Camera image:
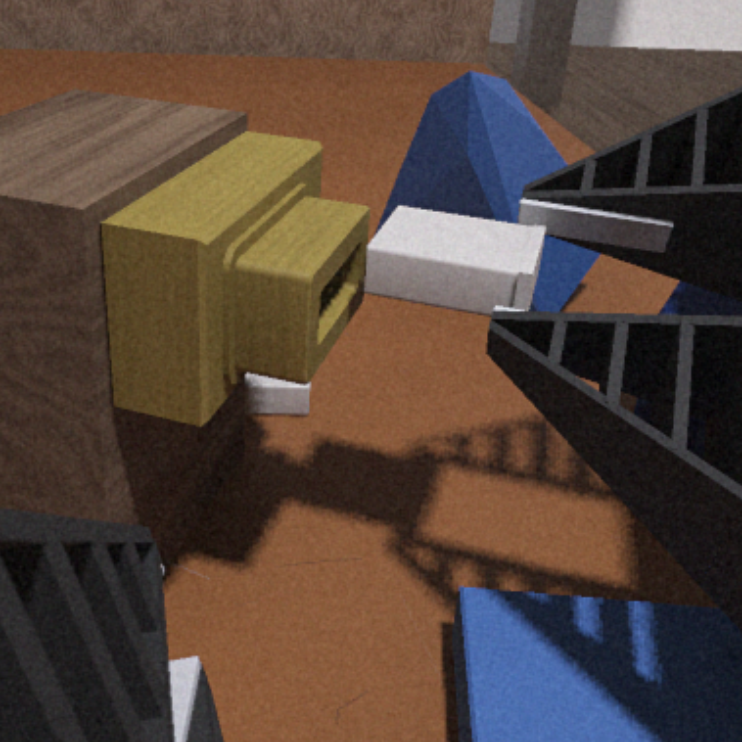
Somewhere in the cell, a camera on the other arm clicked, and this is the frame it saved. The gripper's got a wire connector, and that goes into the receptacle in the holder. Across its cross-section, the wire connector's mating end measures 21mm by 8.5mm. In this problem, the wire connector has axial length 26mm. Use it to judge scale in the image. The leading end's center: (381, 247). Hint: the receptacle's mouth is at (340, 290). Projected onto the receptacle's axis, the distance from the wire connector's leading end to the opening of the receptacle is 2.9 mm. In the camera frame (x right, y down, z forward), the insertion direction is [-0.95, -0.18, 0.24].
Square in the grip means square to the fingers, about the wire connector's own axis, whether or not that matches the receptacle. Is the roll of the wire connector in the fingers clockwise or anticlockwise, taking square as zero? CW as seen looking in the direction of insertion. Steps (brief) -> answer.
Across its leading end, its midline runs from (379, 270) to (383, 223)
Square in the fingers, that would run from (382, 264) to (380, 229)
So it's rolled about 24° clockwise
So: Clockwise

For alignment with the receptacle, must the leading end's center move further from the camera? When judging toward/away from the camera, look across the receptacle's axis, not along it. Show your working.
Leading end at (381, 247), receptacle at (340, 290)
Gap along the axis ≈ 2.9 mm
Pushed straight in, it lands at (364, 244)
Its miss has a component of 15.5 px further from the camera
Scale that way ≈ 1.45 px/mm
Offset = 15.5 / 1.45 = 10.7 mm
So: No
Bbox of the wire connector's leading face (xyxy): [362, 204, 398, 295]
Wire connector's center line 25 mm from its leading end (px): (532, 273)
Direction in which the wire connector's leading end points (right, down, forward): [-0.95, -0.18, 0.24]
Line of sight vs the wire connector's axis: 78°
